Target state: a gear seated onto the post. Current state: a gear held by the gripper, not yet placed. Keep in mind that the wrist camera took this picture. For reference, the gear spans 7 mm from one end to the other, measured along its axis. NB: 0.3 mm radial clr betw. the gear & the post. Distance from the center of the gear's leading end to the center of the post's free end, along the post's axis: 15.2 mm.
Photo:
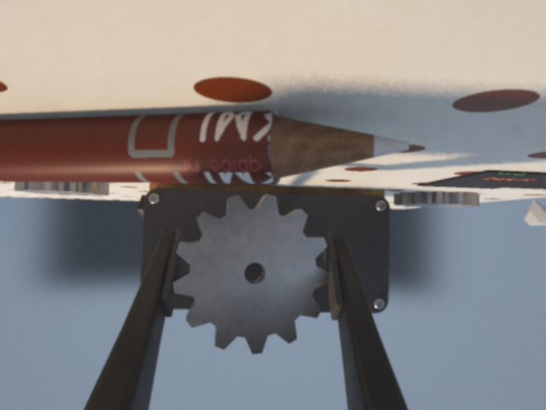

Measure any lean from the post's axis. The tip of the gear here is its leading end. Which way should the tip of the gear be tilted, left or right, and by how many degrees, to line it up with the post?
Right, 8 degrees

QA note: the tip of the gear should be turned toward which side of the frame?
Right
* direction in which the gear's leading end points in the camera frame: [-0.18, 0.03, 0.98]
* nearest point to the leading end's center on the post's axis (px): [251, 269]
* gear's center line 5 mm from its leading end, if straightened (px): [251, 272]
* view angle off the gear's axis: 11 degrees
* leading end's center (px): [251, 270]
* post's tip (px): [252, 264]
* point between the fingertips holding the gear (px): [254, 239]

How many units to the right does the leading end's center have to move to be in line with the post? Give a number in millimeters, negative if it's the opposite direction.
0.0
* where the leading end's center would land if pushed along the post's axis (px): [252, 264]
